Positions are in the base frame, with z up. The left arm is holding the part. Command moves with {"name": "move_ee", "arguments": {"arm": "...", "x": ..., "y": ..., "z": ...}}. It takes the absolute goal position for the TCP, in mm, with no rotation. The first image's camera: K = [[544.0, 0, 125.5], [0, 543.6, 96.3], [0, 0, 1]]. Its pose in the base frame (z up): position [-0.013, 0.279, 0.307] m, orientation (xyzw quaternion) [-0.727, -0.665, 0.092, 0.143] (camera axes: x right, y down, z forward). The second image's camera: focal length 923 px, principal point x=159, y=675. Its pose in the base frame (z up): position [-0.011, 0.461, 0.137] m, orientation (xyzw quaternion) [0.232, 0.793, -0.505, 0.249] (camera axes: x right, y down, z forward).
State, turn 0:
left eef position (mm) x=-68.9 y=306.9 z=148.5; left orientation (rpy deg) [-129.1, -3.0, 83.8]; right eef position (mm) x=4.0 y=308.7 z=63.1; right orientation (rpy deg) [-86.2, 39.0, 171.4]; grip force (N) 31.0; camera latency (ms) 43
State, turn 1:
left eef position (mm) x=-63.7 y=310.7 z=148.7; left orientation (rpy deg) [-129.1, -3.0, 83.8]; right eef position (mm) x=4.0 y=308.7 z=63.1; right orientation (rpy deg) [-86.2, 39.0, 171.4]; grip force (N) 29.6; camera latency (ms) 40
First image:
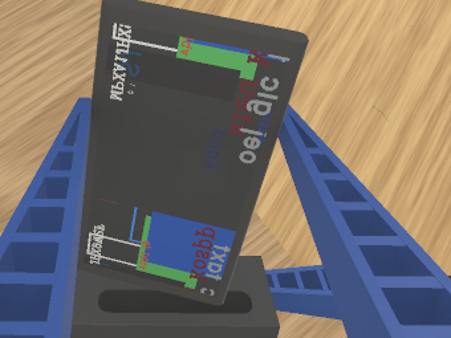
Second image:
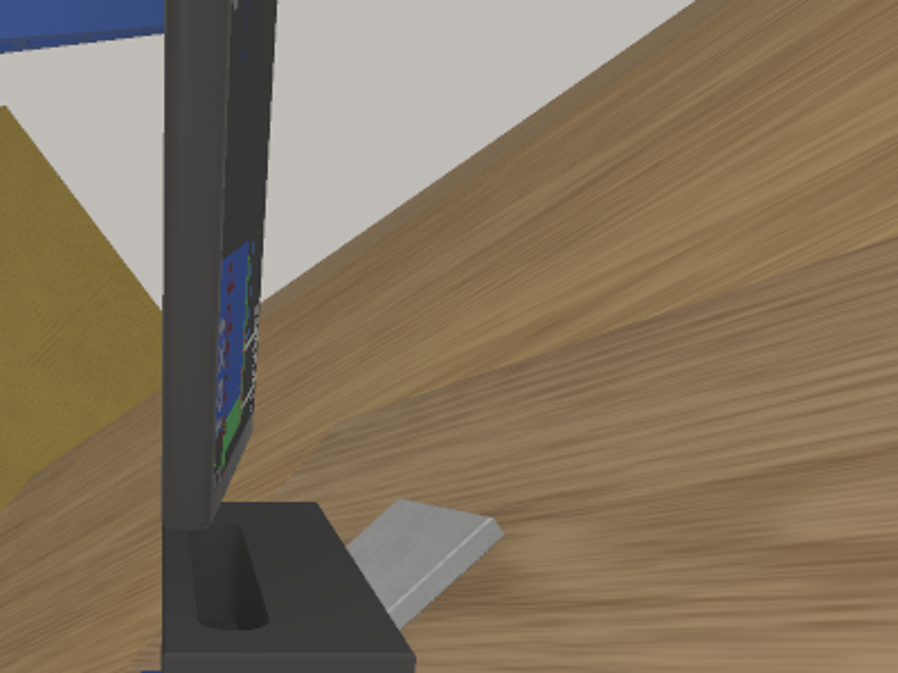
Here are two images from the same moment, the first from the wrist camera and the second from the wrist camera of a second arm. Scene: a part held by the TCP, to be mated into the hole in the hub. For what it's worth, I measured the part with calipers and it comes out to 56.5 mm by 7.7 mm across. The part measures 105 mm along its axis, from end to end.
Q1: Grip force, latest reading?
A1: 29.6 N
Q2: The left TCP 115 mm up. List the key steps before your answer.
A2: Now at x=-63.7 y=310.7 z=148.7
Move by x=0.0 y=0.0 z=115.0
x: -63.7 + 0.0 = -63.7
y: 310.7 + 0.0 = 310.7
z: 148.7 + 115.0 = 263.7
Final answer: {"name": "move_ee", "arguments": {"arm": "left", "x": -63.7, "y": 310.7, "z": 263.7}}
